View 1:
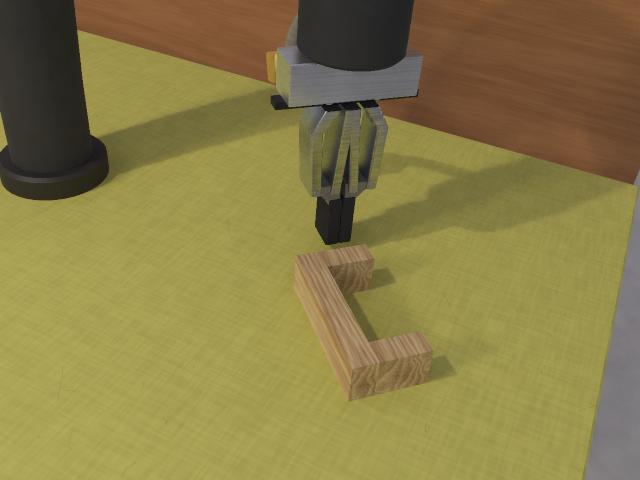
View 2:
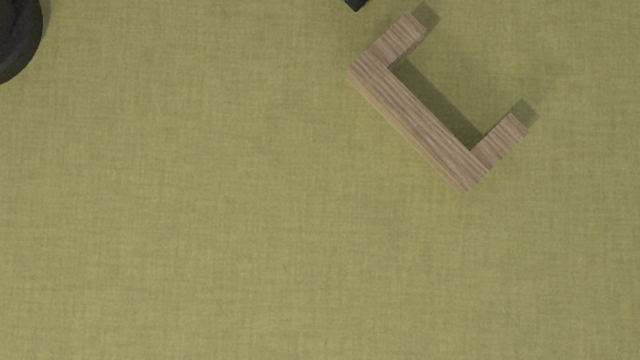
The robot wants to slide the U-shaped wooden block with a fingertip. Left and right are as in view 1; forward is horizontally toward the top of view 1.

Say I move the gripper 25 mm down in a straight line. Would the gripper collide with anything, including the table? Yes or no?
Yes
